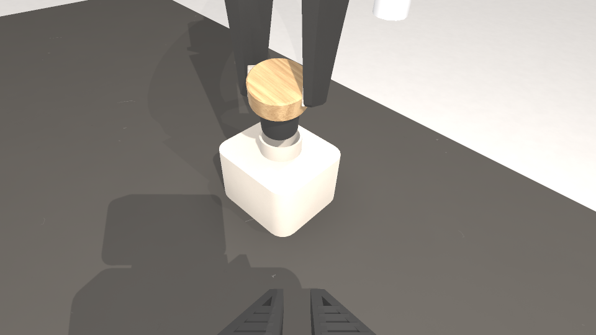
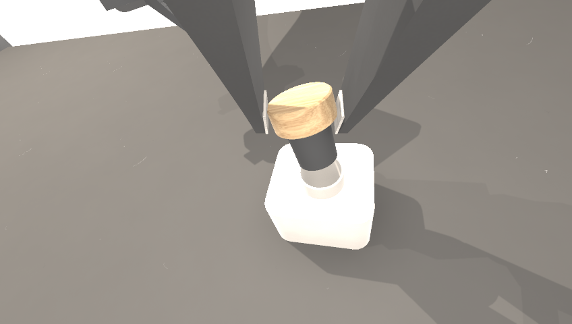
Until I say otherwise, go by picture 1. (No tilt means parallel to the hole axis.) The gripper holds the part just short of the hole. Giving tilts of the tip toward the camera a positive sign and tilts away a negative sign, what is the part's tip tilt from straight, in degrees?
-17°

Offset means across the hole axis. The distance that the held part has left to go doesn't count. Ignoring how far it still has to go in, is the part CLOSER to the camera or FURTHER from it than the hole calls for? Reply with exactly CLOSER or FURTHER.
CLOSER
